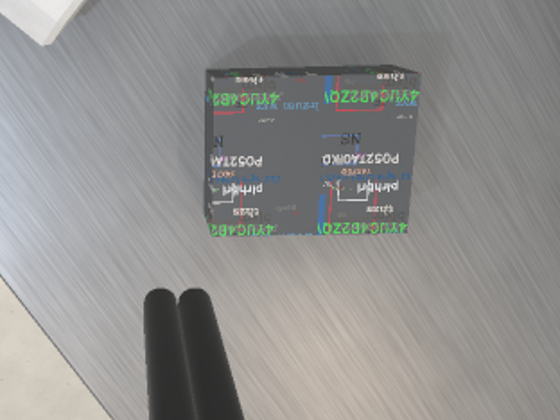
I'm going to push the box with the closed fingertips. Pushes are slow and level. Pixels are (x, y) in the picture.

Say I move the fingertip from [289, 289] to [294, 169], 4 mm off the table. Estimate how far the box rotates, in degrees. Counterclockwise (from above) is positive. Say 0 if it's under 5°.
0
